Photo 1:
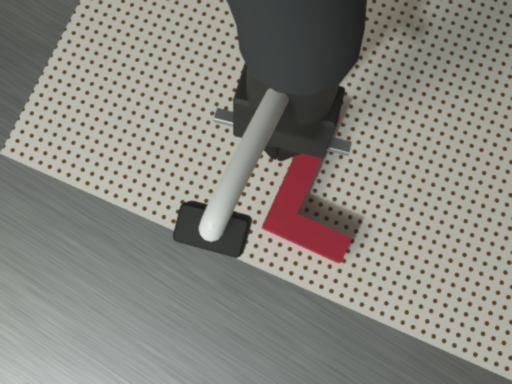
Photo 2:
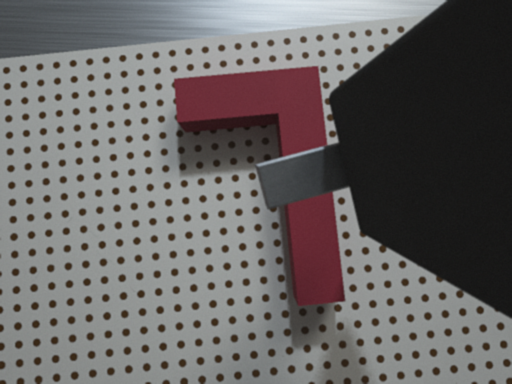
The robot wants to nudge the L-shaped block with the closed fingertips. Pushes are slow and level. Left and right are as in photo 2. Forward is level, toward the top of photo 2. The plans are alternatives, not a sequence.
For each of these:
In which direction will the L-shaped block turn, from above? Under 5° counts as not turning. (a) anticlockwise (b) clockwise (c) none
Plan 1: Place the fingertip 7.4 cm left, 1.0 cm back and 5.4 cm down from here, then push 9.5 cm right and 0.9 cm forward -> a
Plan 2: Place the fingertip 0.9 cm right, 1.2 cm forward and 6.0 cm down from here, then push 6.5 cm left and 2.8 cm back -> b
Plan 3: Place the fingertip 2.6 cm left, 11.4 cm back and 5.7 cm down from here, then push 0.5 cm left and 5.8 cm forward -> c
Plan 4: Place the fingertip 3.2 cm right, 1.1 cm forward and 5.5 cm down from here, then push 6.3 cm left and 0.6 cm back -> c
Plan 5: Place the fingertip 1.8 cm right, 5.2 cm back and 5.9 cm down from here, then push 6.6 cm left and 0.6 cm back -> b
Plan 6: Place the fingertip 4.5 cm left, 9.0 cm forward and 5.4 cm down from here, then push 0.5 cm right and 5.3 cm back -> c
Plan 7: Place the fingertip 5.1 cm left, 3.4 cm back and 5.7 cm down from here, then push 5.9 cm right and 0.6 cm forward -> a
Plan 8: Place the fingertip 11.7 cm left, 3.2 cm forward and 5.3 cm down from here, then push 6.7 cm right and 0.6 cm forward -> b
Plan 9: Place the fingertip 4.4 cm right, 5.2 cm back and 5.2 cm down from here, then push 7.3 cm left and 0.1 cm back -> b
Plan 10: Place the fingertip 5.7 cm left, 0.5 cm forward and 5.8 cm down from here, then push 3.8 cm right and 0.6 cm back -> c
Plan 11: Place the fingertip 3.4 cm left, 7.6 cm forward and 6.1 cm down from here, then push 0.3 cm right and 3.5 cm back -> c
